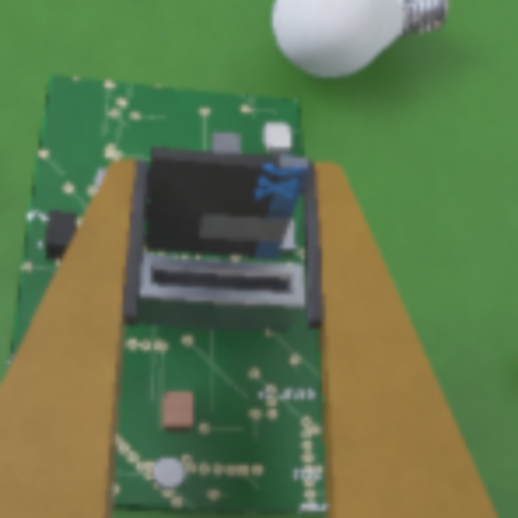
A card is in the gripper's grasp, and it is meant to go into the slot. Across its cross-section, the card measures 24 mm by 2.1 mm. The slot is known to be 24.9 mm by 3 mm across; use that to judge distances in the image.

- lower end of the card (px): (211, 251)
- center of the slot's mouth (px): (222, 280)
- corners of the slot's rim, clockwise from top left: (153, 267), (288, 276), (289, 290), (153, 282)
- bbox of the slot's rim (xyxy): [153, 267, 289, 290]
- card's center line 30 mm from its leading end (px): (229, 164)
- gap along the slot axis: 1.8 mm
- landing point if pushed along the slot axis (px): (210, 255)
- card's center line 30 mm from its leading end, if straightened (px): (241, 163)
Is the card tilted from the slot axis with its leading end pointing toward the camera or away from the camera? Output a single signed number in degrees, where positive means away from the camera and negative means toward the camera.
2
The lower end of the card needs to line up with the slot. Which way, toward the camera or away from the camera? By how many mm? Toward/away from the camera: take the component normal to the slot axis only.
toward, 3.9 mm
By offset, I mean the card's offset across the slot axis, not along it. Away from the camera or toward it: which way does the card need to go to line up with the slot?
toward
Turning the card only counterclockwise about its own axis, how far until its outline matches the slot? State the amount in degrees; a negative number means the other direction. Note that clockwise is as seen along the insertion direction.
1
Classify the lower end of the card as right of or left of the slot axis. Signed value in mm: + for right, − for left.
-3.6
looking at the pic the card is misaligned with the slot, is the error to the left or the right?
to the left
